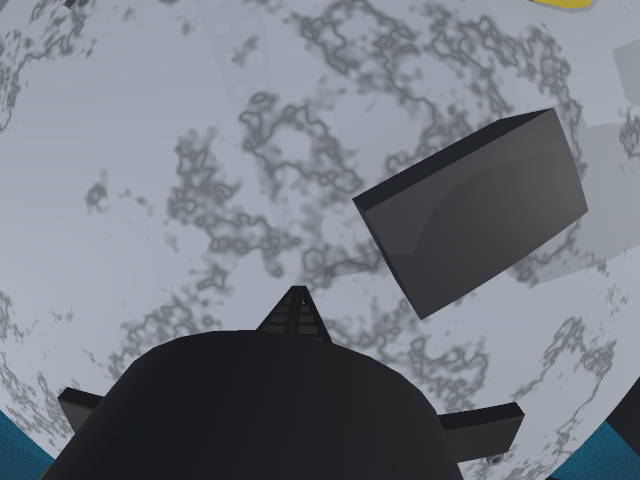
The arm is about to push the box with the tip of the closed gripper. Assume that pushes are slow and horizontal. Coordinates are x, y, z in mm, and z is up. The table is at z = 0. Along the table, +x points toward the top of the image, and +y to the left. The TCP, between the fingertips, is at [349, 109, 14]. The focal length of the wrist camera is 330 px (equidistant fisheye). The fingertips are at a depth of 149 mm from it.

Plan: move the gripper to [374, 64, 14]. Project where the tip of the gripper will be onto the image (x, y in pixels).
[399, 236]

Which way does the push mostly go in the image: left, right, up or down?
right

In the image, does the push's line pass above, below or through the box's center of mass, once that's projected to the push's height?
Through it

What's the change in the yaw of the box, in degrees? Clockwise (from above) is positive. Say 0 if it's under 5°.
0
